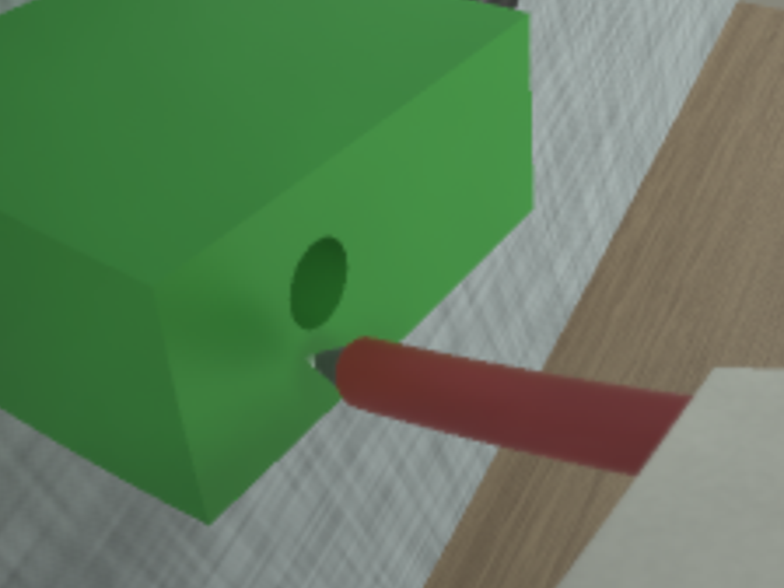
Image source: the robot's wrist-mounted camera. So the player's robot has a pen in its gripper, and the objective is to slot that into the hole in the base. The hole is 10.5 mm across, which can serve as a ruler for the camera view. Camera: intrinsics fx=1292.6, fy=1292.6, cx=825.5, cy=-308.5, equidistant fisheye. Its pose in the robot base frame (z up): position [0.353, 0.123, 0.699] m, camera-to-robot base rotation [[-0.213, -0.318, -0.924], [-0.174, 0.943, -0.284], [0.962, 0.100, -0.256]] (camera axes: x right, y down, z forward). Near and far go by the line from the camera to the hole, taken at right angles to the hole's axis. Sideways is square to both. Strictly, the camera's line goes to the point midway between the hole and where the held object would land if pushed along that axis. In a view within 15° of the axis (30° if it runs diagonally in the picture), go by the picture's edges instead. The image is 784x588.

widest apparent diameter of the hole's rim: 96 px
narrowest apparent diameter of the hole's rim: 52 px
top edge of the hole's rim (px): (335, 238)
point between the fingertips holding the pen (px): (764, 426)
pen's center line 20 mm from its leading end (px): (439, 391)
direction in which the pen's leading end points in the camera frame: [-0.86, 0.19, 0.48]
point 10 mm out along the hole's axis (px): (399, 312)
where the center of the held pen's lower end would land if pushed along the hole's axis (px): (296, 352)
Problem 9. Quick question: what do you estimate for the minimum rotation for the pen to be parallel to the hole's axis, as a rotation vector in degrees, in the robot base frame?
[-11, -19, 0]
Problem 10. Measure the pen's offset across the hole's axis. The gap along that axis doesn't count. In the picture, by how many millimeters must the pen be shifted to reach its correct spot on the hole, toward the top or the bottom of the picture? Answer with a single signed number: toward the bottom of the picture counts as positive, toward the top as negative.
-7.9 mm
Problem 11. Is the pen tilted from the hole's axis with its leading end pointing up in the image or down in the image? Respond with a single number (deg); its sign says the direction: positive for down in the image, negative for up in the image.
5
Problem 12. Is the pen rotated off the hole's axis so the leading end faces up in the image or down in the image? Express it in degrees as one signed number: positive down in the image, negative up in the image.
5
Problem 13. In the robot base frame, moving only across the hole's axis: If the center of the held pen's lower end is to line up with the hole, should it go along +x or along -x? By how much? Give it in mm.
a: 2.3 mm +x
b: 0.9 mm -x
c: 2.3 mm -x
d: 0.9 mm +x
c
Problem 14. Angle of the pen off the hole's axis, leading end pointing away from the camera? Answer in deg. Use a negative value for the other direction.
21
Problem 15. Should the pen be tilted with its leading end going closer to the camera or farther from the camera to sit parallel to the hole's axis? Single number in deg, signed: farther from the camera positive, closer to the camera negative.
-21
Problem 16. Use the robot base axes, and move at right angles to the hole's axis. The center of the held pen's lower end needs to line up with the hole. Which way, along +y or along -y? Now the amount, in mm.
7.6 mm -y
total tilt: 22°
